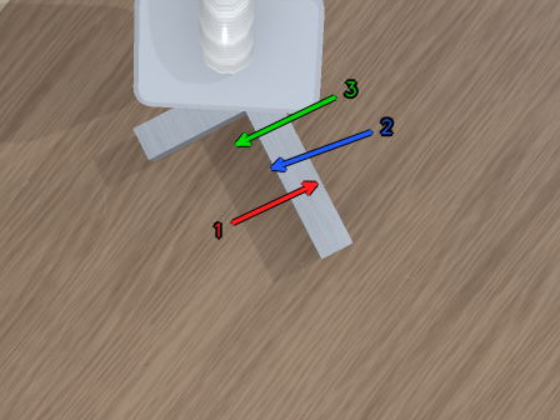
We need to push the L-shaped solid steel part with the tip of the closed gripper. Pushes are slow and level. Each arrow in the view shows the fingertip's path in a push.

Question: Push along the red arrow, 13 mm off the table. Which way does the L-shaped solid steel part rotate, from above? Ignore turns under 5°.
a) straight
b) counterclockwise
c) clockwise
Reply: b
